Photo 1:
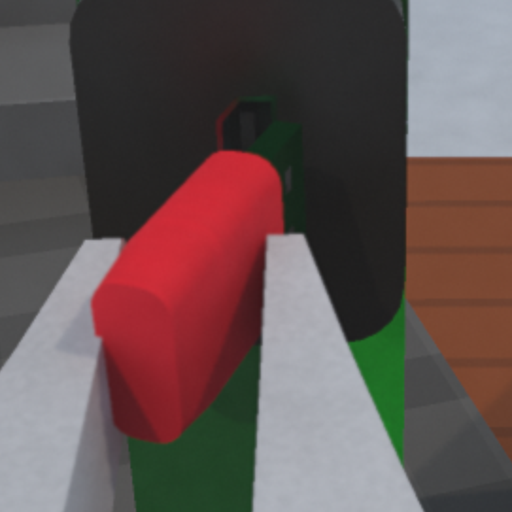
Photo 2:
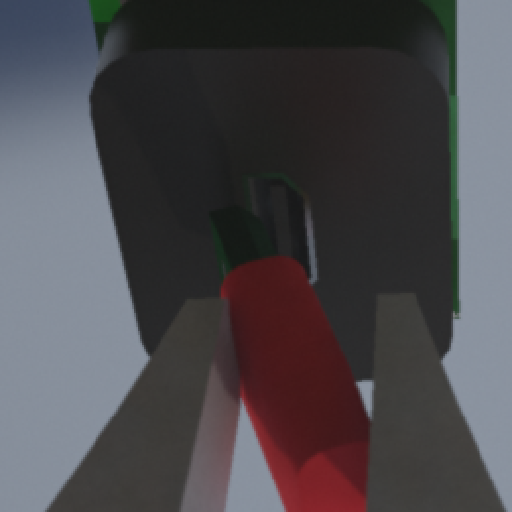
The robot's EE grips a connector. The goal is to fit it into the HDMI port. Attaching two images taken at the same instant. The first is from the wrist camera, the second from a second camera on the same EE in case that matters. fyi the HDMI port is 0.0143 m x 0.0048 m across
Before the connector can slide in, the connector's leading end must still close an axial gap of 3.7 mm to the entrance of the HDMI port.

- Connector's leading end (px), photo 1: [283, 186]
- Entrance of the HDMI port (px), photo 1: [249, 168]
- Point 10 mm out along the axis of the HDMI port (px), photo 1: [244, 216]
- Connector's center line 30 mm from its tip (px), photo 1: [145, 356]
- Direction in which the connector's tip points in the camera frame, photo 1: [0.29, -0.50, 0.82]
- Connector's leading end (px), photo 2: [241, 263]
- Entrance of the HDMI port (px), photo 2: [282, 238]
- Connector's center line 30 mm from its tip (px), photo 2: [339, 496]
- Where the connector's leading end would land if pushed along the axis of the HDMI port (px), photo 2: [245, 237]
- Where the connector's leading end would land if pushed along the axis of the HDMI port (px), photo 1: [284, 169]
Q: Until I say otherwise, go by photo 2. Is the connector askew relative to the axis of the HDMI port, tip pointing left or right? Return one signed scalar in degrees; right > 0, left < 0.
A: -19
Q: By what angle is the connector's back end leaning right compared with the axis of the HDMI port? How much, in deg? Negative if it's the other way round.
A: 19
